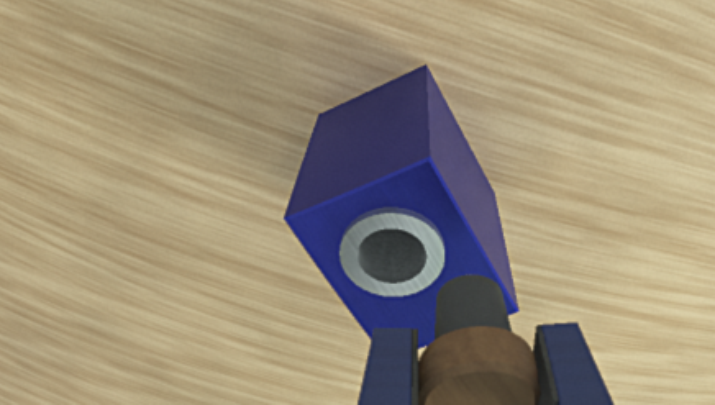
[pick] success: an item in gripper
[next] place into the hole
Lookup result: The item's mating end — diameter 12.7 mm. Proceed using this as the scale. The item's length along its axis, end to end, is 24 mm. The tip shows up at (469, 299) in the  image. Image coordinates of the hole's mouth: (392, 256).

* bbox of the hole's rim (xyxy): [357, 228, 426, 283]
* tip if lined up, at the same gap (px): (389, 304)
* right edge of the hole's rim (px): (426, 256)
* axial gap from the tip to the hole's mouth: 14.2 mm
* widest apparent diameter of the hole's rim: 69 px
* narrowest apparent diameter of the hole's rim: 54 px

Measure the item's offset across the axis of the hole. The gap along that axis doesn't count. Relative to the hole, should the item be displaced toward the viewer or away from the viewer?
Away from the viewer

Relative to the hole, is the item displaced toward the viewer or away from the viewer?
Toward the viewer
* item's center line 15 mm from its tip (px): (475, 362)
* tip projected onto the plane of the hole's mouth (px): (464, 252)
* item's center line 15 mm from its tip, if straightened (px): (475, 359)
